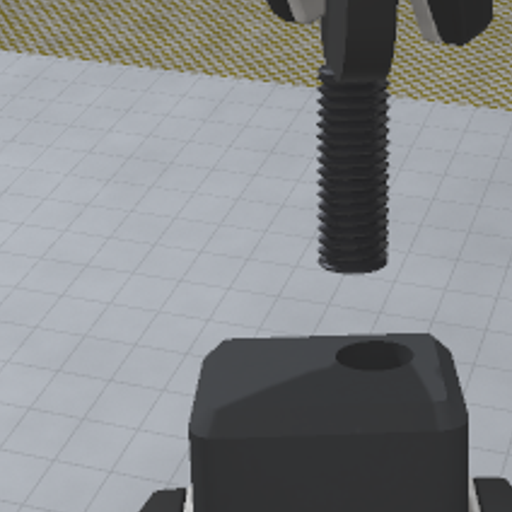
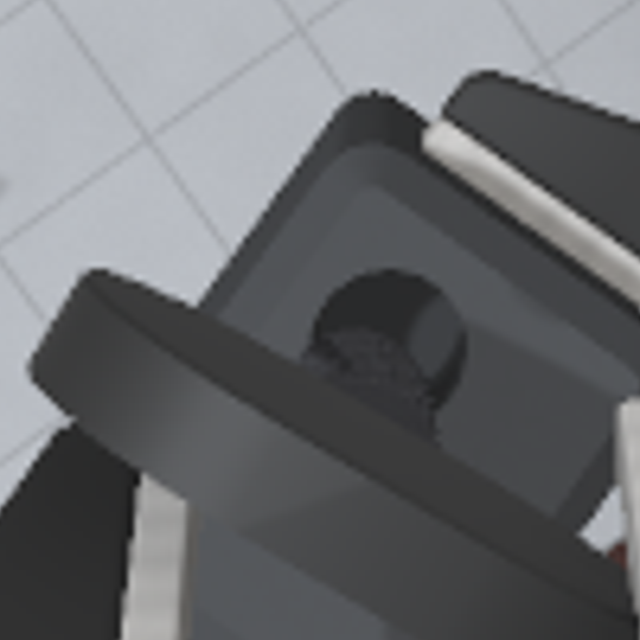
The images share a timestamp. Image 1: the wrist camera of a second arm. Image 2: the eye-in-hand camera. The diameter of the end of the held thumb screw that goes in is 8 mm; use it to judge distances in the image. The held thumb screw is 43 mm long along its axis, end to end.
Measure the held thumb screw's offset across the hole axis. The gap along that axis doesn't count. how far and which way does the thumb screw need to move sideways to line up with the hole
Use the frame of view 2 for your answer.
1.8 mm right

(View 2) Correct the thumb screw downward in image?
No
